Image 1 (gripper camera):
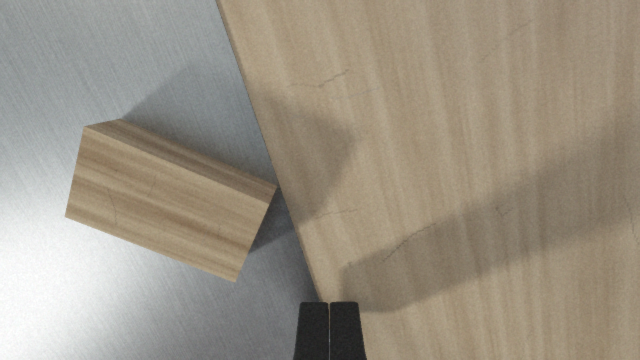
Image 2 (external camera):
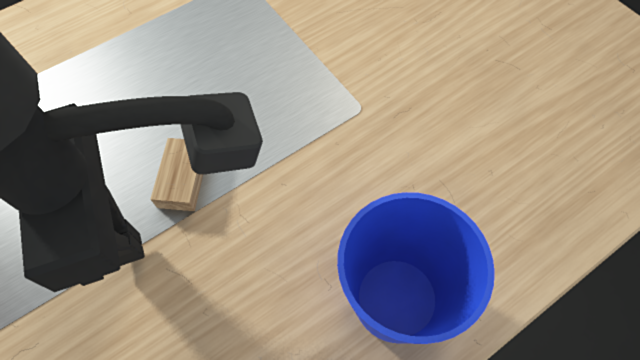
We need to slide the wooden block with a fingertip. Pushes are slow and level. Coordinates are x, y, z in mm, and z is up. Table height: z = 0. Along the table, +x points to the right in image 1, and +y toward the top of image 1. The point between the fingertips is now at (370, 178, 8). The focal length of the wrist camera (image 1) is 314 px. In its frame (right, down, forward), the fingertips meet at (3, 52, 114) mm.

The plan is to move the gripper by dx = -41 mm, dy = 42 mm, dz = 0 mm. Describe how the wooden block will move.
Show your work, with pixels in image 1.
The push goes from (329, 324) to (202, 219).
In image 1, it goes mostly left.
The center of mass is at (177, 200).
The push's line passes through the center of mass.
Pushing left, through the center of mass, slides it with almost no turn.
Answer: It slides along with almost no turn.
